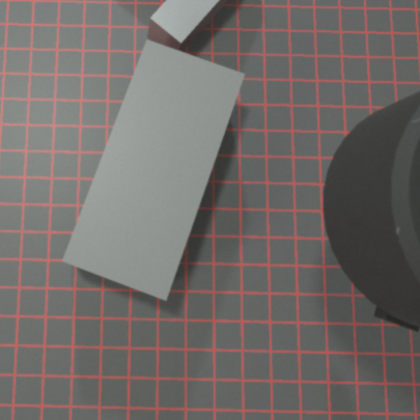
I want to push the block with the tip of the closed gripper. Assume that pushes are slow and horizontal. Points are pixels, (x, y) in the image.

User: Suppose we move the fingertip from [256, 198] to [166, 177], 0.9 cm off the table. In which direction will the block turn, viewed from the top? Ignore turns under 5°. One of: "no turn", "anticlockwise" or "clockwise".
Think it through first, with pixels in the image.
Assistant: In the image, it goes mostly left.
The center of mass is at [152, 170].
The push's line passes through the center of mass.
Pushing left, through the center of mass, slides it with almost no turn.
Answer: no turn
